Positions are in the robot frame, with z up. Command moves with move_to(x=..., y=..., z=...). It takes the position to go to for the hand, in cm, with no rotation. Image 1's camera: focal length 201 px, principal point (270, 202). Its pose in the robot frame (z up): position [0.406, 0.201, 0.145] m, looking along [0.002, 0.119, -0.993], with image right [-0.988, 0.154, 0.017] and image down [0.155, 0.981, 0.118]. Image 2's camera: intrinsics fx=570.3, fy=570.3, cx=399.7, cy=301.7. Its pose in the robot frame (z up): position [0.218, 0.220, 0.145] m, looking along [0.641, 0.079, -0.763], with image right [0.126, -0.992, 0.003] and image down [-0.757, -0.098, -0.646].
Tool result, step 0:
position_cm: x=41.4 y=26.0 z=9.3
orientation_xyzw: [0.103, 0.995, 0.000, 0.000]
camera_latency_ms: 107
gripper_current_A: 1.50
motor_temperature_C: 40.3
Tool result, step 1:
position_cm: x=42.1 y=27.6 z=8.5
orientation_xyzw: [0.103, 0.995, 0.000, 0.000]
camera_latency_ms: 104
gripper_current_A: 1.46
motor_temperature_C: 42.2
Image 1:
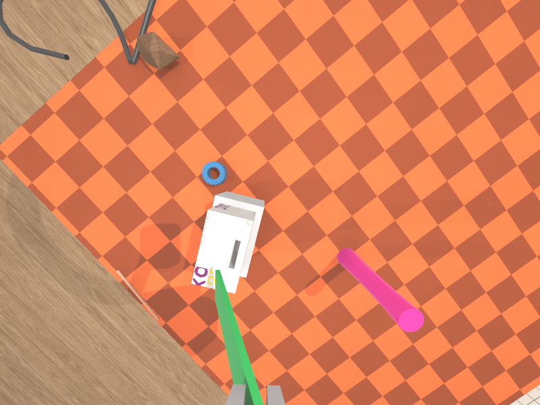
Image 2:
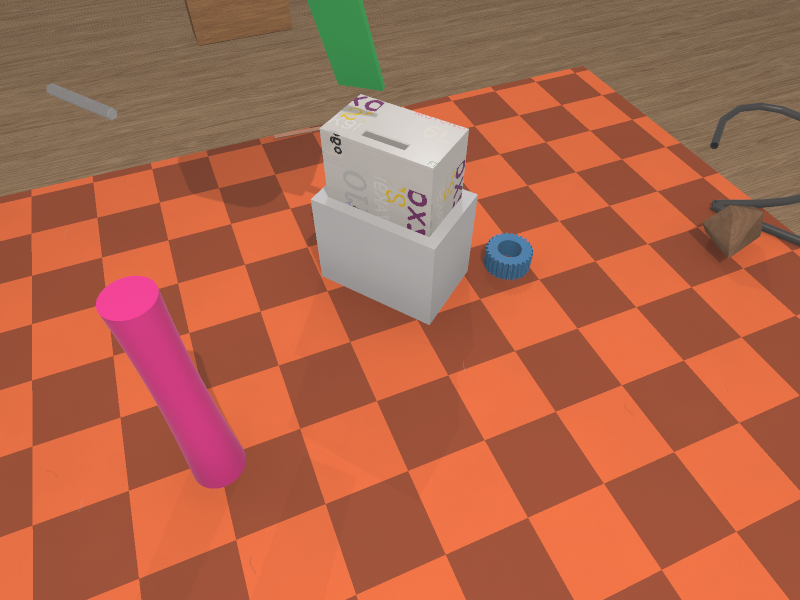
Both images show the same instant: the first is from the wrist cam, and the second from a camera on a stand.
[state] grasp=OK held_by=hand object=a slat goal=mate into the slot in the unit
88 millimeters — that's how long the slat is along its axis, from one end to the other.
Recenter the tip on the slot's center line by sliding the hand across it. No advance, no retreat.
move_to(x=41.0, y=26.4, z=8.5)
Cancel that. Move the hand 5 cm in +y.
move_to(x=42.1, y=32.6, z=8.5)
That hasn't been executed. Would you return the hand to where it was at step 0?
move_to(x=41.4, y=26.0, z=9.3)
